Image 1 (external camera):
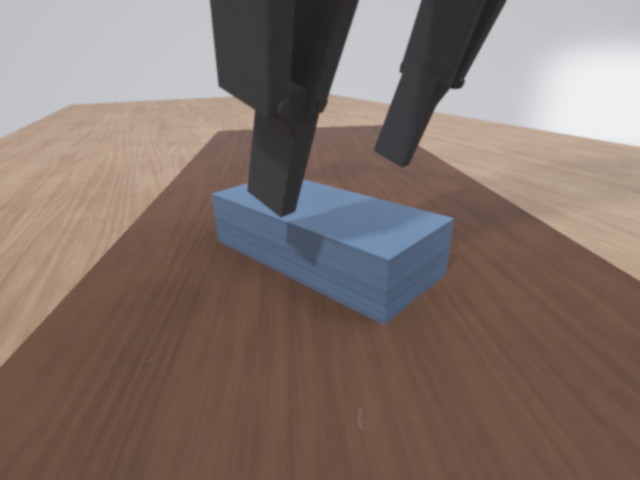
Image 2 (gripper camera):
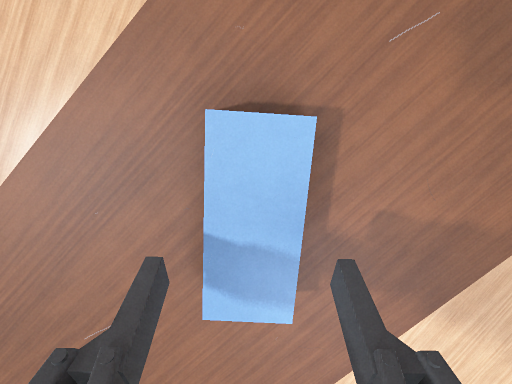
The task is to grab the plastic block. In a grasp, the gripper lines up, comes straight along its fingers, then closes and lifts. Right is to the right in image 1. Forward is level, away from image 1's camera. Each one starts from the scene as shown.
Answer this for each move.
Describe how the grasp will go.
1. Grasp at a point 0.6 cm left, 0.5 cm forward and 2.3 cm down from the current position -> It's held firmly, and lifts cleanly.
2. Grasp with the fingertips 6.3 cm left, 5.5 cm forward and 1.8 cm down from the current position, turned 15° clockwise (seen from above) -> It slips out as the fingers close.
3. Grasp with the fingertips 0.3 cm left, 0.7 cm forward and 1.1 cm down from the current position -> The fingers miss it, and close on air.
